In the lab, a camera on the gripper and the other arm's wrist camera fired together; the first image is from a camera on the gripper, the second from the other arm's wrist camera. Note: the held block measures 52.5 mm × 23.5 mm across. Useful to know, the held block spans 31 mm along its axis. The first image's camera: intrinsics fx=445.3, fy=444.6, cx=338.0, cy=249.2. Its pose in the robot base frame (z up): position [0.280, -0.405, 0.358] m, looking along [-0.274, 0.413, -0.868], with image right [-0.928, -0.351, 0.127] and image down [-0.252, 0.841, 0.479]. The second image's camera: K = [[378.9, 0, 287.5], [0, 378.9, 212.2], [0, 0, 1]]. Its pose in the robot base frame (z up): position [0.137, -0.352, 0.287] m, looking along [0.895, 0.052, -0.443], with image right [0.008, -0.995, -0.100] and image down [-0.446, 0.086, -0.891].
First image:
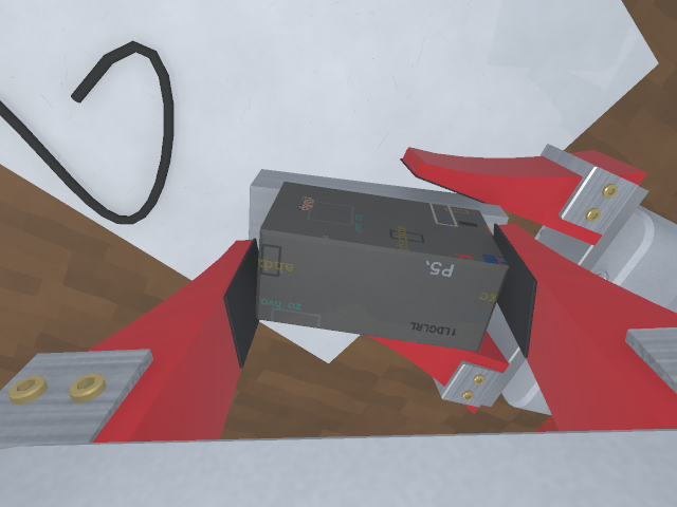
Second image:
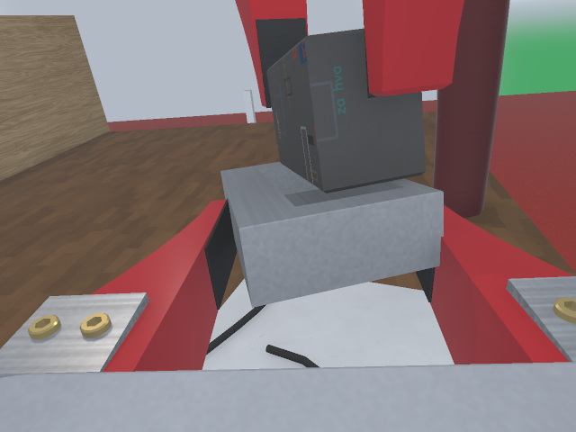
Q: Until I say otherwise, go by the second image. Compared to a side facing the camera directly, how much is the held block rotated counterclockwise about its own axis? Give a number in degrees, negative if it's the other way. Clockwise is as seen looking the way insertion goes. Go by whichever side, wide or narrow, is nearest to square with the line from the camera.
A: 17
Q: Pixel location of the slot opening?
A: (315, 176)
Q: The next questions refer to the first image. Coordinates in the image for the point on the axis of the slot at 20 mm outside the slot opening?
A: (377, 292)
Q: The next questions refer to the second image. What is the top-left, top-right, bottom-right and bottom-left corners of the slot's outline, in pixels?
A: (258, 169), (326, 158), (404, 187), (294, 206)
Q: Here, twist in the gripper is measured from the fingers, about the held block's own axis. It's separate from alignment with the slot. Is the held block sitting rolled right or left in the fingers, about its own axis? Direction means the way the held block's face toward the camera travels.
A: left
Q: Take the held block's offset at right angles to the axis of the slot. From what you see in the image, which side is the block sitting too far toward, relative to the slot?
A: The right
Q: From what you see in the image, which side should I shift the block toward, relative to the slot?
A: The left
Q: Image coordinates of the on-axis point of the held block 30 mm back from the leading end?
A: (324, 55)
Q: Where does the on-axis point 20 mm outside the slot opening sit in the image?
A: (307, 101)
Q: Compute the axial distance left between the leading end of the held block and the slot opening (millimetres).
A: 0.7 mm
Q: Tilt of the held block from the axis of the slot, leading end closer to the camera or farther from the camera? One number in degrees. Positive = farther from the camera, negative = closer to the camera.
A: 0
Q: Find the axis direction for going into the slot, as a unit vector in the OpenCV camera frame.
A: [0.12, 0.95, 0.28]
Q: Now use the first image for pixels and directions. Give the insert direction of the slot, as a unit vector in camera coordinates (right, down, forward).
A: [0.05, -0.45, 0.89]
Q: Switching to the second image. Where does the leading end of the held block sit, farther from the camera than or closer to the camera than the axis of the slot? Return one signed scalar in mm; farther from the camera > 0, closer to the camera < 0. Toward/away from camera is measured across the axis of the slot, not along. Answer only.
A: 3.5
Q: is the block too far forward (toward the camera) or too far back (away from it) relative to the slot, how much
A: too far back, 3.5 mm
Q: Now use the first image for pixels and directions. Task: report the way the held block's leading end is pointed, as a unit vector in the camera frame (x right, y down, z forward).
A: [0.06, -0.47, 0.88]
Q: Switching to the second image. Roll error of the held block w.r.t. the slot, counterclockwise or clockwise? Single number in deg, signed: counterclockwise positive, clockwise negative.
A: -1
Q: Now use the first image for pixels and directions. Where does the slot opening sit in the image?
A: (375, 255)
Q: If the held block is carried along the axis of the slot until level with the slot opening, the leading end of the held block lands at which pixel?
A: (374, 232)
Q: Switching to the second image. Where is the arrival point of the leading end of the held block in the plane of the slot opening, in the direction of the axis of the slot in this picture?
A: (337, 171)
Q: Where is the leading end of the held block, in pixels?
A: (337, 169)
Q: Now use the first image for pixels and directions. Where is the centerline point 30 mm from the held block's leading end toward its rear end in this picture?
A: (375, 293)
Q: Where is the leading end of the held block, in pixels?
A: (374, 233)
